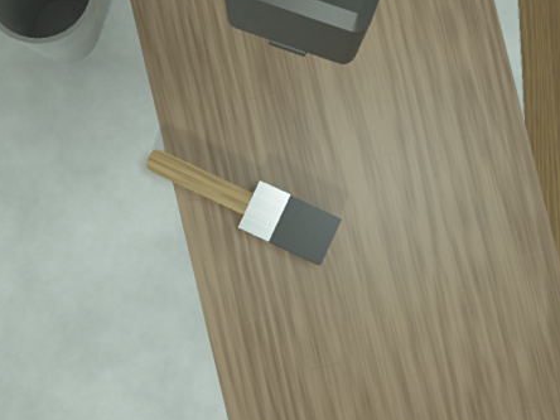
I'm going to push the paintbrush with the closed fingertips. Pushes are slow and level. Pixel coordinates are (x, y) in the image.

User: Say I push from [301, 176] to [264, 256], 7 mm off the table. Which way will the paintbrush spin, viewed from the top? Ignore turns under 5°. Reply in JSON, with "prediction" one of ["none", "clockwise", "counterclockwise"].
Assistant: {"prediction": "clockwise"}
